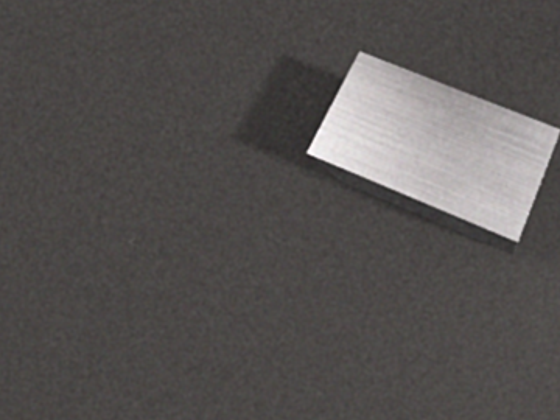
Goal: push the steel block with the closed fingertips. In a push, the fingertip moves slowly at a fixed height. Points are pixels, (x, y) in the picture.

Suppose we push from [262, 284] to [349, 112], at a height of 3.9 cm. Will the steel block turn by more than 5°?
Yes.
